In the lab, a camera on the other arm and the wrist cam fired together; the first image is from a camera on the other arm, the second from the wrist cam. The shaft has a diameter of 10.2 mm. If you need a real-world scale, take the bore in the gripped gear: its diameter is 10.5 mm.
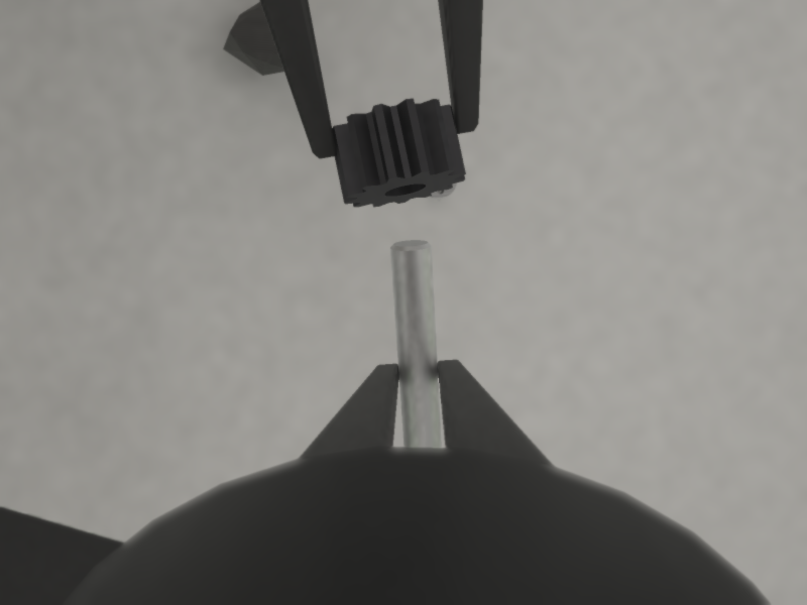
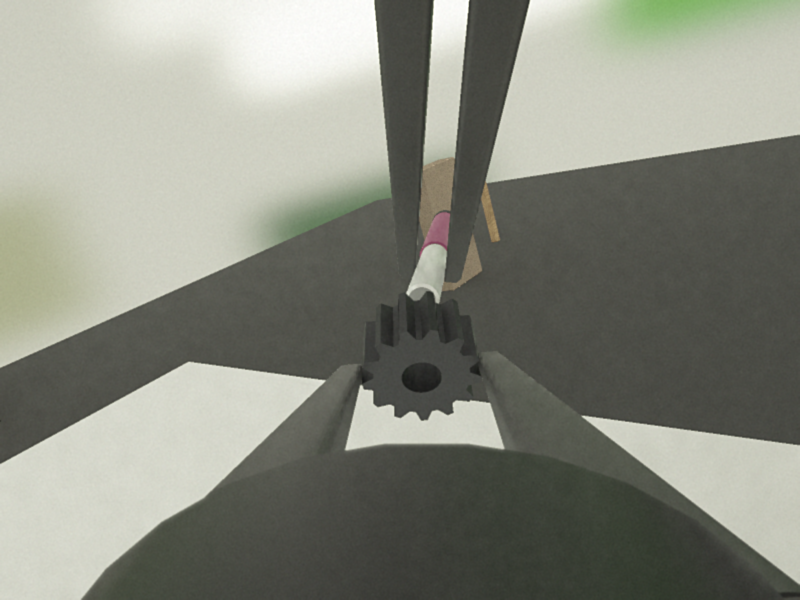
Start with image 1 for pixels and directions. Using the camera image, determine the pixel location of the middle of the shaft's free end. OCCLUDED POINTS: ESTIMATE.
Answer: (410, 243)
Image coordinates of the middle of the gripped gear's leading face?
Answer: (405, 190)
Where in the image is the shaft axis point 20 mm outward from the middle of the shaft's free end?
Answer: (405, 159)
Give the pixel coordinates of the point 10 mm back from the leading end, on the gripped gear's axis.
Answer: (397, 151)
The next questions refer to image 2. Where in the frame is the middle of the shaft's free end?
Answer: (422, 300)
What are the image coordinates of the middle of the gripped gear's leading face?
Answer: (418, 336)
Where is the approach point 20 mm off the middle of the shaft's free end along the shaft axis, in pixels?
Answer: (415, 322)
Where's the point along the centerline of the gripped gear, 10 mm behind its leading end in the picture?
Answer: (420, 359)
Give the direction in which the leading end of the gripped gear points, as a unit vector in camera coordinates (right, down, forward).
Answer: [-0.02, -0.57, 0.82]
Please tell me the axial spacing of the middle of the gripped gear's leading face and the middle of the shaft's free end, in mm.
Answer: 12.2
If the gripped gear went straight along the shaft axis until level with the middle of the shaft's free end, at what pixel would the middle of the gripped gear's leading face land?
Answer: (422, 322)
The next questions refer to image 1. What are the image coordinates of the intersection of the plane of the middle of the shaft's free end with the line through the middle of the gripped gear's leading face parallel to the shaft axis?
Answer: (408, 238)
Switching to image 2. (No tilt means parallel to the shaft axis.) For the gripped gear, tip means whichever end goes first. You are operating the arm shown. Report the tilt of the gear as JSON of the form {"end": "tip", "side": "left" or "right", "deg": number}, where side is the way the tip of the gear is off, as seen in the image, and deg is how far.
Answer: {"end": "tip", "side": "left", "deg": 12}
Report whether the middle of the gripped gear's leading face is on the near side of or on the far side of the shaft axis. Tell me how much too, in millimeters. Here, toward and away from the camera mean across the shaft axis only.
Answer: 6.6 mm to the far side
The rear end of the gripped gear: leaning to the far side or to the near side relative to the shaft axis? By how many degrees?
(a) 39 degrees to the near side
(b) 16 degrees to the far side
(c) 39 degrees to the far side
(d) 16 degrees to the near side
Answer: b
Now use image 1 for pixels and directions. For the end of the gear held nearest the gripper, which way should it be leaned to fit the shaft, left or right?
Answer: right
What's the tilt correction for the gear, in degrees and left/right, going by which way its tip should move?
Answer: 8° left
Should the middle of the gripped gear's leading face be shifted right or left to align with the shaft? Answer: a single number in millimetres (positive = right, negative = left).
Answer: +0.5
